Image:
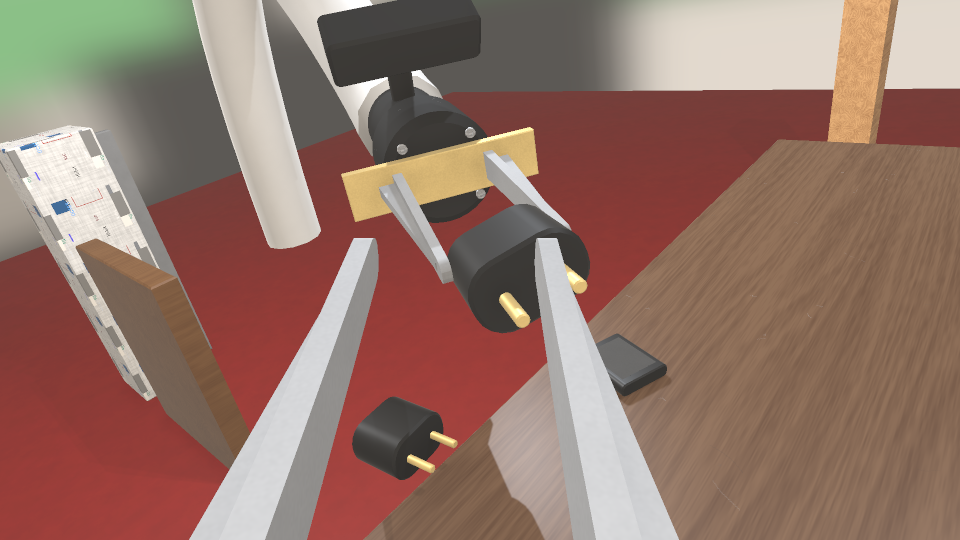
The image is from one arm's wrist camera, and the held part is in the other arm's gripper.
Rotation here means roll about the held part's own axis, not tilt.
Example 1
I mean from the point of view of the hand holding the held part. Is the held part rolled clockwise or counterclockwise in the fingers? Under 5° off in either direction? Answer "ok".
Clockwise

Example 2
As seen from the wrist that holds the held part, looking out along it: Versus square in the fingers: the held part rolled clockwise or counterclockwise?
Clockwise

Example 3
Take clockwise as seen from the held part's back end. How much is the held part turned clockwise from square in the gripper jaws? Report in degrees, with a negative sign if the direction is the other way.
15
